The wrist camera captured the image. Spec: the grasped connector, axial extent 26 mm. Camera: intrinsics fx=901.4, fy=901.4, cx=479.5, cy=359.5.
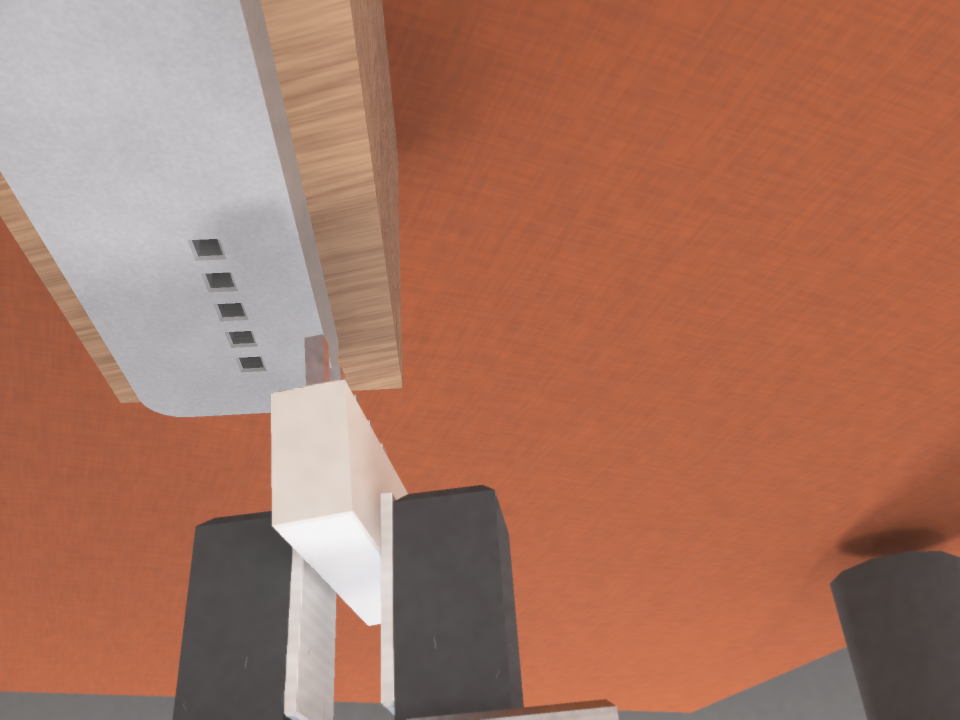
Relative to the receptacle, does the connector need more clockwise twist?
Yes.
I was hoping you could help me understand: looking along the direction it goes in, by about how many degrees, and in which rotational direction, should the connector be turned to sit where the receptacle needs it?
9° clockwise
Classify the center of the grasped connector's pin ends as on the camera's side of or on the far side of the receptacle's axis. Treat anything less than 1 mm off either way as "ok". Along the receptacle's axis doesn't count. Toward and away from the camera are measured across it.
Camera's side
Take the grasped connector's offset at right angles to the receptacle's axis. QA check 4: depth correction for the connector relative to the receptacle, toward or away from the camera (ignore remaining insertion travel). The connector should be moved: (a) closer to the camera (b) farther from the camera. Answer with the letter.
b
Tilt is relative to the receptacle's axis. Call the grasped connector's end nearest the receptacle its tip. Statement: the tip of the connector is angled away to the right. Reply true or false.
false
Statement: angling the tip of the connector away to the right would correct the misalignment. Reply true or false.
true
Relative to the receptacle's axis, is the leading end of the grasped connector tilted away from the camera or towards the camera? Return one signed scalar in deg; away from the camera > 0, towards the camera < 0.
-1
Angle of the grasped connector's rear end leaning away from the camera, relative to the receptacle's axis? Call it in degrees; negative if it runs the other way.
1
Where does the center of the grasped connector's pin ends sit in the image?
[349, 400]
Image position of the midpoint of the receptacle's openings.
[231, 312]
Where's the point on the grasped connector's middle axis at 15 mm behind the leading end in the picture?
[355, 496]
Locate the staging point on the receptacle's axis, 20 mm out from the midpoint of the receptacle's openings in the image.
[219, 414]
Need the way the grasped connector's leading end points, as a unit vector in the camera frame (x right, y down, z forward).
[-0.13, -0.84, 0.53]
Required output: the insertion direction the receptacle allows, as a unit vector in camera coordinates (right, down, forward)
[-0.06, -0.83, 0.55]
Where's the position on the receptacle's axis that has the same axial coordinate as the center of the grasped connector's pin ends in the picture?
[216, 446]
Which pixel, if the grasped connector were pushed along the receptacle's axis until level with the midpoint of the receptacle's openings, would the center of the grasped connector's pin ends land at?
[352, 262]
